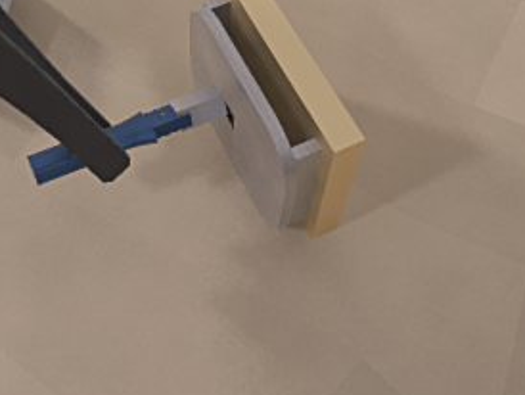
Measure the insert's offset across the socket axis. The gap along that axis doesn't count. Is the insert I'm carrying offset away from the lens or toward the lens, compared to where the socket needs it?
It's offset toward the lens.
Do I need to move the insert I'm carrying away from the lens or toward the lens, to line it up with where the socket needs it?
I need to move it away from the lens.
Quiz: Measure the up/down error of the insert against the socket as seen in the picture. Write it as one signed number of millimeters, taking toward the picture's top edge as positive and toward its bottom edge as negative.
+3.8 mm
